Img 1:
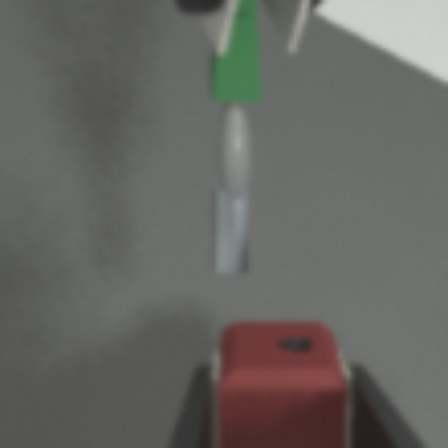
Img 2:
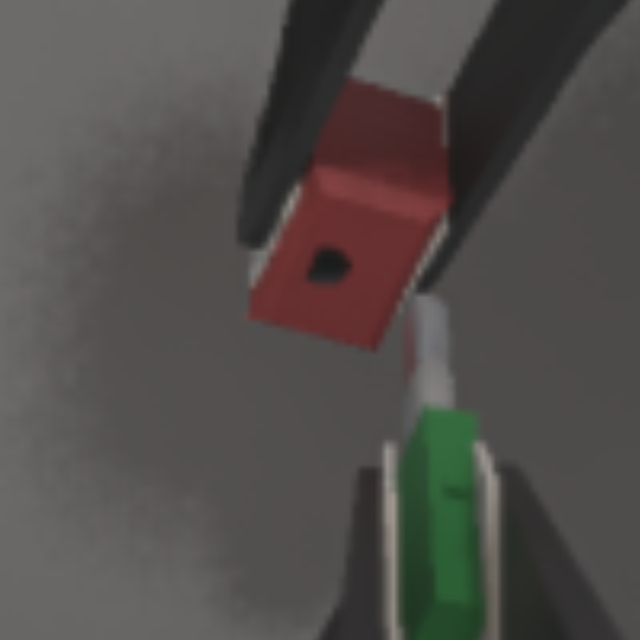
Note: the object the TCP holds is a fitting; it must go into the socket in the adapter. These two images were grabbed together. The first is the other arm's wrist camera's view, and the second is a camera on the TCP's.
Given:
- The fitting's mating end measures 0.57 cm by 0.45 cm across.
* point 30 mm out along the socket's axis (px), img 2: x=323, y=453
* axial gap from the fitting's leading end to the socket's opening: 12.6 mm
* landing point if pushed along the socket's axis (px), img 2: x=418, y=240

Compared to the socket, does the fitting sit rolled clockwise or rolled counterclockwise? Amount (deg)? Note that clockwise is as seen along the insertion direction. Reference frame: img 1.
Can't tell exactly from this view: probably between 17° clockwise and 21° counterclockwise. I'd look again from closer, or from another side.

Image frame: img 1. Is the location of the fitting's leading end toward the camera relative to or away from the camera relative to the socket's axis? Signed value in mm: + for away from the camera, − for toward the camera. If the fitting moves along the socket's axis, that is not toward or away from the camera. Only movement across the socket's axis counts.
-7.3
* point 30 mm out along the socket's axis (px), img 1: x=302, y=123

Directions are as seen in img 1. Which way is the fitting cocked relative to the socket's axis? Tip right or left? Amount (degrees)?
0°
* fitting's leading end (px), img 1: x=234, y=268
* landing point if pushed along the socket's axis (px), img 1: x=234, y=362
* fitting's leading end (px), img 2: x=422, y=314

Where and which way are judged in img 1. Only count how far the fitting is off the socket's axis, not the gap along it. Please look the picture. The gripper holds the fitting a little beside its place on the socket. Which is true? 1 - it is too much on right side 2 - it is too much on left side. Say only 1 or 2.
2
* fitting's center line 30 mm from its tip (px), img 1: x=233, y=23
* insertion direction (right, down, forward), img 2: [-0.02, -0.72, 0.70]
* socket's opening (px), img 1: x=298, y=344
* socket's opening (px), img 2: x=325, y=266
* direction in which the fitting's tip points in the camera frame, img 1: [0.00, 0.95, 0.31]
